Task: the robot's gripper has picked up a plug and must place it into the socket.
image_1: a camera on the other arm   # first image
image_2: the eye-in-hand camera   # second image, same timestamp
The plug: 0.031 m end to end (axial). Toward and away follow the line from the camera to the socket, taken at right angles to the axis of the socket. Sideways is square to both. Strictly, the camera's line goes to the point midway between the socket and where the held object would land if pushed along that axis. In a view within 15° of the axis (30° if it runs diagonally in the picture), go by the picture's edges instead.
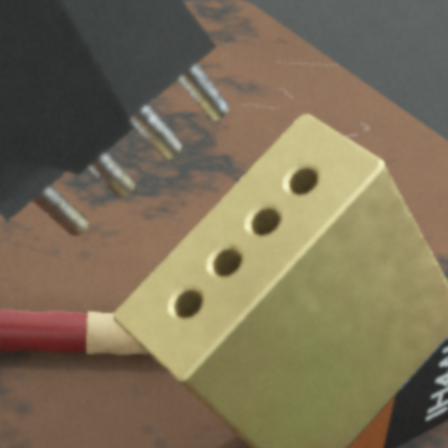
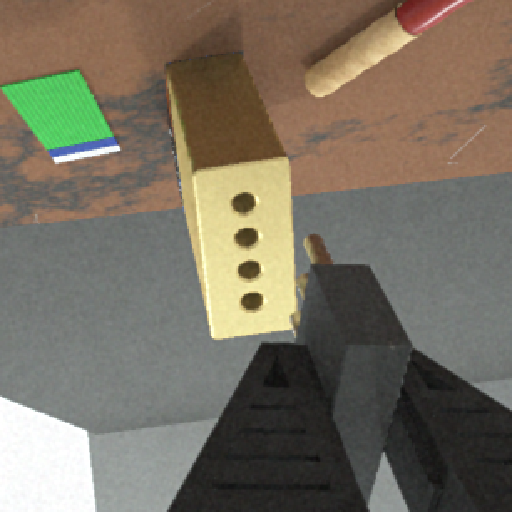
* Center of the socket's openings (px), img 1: (244, 240)
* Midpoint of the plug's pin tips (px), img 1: (147, 168)
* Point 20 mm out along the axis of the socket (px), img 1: (182, 162)
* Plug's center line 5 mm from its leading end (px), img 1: (128, 147)
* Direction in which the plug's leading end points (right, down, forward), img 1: [0.43, 0.45, 0.79]
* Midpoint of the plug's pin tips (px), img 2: (301, 299)
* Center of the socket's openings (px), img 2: (248, 255)
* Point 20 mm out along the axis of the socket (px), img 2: (270, 326)
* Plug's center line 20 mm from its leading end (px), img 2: (334, 381)
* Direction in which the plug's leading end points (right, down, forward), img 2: [-0.02, -0.46, 0.89]
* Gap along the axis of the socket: 18 mm
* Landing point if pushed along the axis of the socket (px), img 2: (279, 238)
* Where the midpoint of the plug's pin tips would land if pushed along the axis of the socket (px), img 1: (204, 235)
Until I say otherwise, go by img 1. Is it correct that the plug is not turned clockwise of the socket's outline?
No
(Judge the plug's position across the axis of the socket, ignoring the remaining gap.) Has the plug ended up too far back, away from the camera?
Yes
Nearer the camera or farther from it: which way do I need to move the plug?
Nearer the camera.
